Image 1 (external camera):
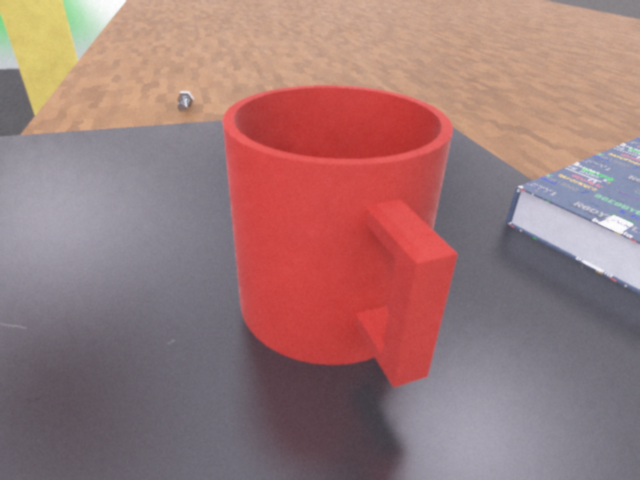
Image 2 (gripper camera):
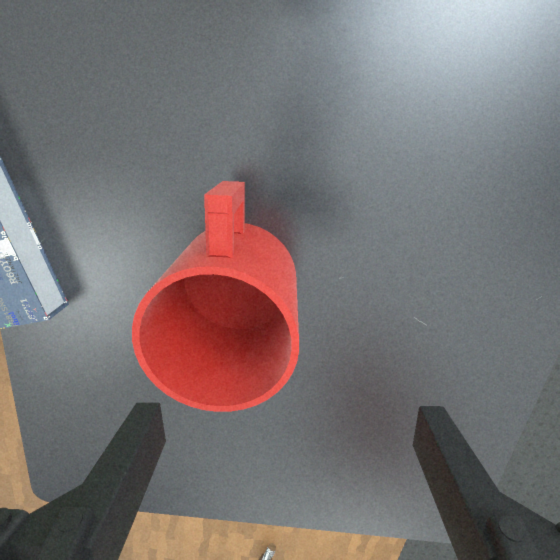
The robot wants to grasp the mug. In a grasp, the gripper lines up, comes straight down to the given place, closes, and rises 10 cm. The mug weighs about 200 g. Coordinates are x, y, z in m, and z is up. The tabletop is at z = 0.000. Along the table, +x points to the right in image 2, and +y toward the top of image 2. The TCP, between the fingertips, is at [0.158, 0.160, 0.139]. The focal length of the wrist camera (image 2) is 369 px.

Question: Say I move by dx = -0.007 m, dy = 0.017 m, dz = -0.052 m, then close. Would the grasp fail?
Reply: Yes
